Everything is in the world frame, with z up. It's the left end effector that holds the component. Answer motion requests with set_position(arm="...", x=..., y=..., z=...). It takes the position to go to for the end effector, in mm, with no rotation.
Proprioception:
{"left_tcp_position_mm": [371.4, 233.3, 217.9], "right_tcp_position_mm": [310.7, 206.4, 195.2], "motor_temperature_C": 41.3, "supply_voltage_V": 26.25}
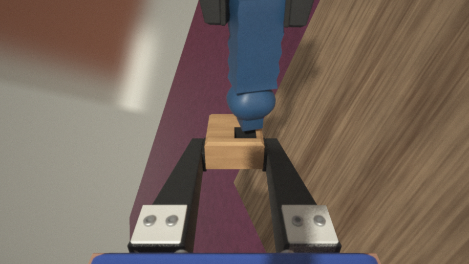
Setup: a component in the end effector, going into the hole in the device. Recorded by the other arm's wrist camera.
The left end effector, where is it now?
[371.4, 233.3, 217.9]

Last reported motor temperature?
41.3 C
